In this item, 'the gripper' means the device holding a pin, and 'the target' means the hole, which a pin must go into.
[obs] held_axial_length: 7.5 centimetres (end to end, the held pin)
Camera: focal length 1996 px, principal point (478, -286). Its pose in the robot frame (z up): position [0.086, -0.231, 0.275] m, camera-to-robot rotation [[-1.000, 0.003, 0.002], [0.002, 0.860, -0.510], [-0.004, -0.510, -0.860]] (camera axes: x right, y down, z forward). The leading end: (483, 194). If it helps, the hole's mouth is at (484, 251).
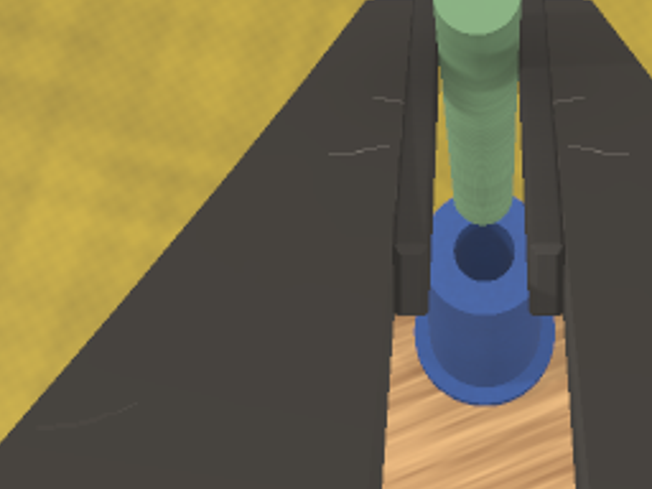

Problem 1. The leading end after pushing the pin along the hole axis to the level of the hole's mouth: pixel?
(483, 261)
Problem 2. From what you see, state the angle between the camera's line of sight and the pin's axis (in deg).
11 degrees
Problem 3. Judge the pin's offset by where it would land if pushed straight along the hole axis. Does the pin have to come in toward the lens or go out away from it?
out
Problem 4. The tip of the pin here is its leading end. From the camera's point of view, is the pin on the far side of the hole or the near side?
The near side
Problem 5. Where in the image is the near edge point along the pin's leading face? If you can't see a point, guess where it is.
(483, 225)
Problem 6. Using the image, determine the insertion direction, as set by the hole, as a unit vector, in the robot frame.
[0.00, 0.00, -1.00]
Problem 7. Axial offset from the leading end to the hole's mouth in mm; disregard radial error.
25 mm
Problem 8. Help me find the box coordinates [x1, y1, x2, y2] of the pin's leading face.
[453, 164, 512, 225]
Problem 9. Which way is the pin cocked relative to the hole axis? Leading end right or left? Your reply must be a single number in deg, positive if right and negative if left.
0
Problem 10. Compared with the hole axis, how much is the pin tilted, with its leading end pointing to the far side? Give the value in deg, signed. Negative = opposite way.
6
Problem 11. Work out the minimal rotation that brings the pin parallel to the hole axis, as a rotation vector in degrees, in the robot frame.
[6, 0, 0]
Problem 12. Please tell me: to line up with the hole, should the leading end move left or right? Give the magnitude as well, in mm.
0 mm
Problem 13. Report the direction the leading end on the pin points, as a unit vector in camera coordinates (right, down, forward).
[0.01, 0.41, 0.91]
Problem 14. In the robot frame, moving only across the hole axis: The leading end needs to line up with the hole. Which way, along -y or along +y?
-y
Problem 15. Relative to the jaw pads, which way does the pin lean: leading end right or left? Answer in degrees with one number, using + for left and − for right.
0
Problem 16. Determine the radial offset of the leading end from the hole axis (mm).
1 mm
